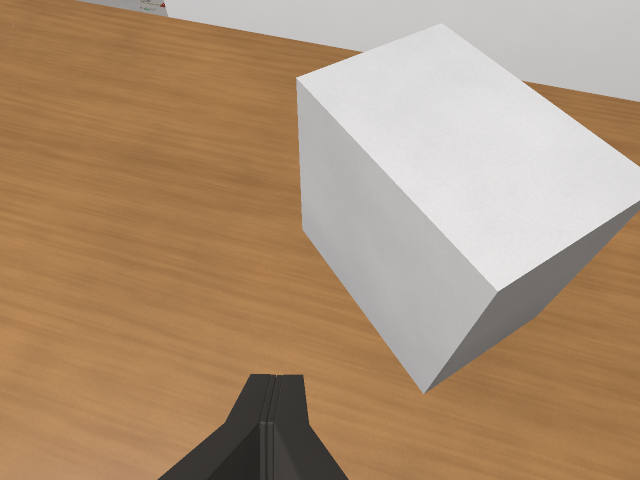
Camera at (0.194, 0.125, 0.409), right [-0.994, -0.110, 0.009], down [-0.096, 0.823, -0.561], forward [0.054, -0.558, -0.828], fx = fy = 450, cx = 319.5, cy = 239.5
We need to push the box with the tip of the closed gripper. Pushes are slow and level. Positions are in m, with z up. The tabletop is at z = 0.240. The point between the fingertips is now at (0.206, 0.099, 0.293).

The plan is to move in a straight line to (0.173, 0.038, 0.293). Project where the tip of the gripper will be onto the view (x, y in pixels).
(410, 225)

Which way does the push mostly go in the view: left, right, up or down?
up

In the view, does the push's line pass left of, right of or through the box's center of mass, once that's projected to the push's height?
Through it

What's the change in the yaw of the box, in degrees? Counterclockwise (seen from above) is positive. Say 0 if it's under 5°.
0
